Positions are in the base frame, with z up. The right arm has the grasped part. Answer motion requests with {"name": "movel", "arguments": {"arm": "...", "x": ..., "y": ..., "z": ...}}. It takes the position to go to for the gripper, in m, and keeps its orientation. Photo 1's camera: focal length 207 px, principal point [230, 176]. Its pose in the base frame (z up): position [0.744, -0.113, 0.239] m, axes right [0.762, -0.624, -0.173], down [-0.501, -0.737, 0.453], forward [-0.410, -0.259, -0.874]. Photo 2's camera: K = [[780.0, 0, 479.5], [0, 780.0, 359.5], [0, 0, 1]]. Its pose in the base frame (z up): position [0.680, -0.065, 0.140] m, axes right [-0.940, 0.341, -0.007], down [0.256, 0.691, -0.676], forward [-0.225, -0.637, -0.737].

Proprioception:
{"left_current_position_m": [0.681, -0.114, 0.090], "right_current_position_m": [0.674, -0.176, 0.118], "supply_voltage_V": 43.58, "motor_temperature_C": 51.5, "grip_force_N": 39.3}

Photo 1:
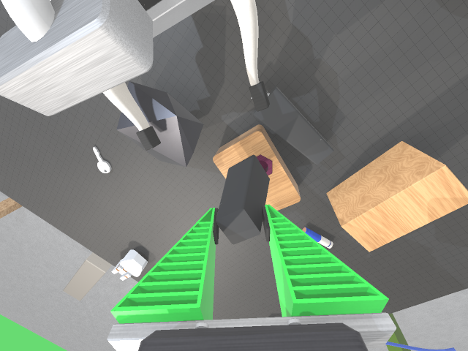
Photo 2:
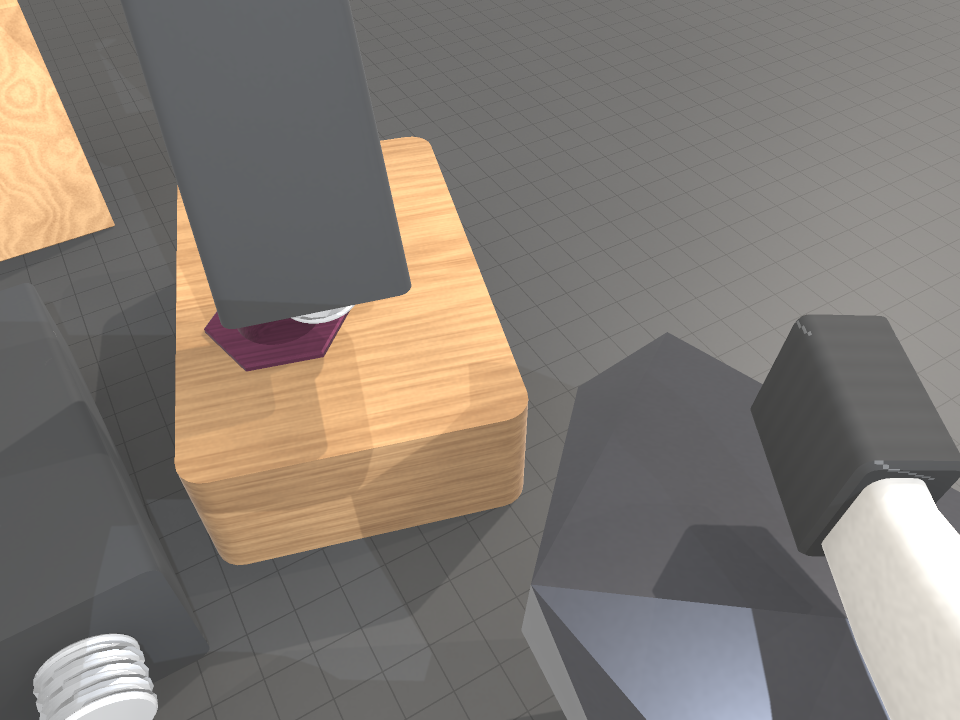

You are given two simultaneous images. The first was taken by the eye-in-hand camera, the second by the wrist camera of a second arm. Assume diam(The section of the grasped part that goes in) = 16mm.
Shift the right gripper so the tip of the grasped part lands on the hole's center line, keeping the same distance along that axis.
{"name": "movel", "arguments": {"arm": "right", "x": 0.682, "y": -0.183, "z": 0.118}}
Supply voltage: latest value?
43.58 V
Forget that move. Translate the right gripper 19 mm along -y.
{"name": "movel", "arguments": {"arm": "right", "x": 0.674, "y": -0.195, "z": 0.118}}
